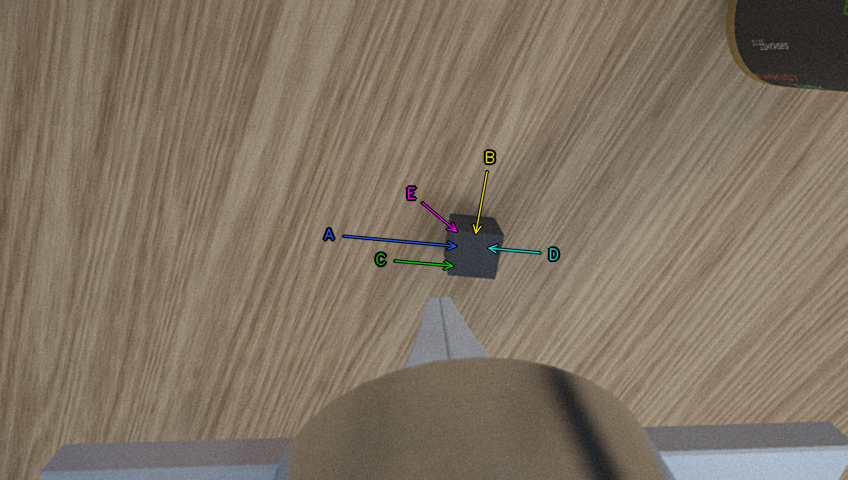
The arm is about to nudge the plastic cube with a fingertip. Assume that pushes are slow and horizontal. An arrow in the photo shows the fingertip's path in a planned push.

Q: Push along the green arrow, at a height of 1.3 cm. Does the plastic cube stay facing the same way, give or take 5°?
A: No
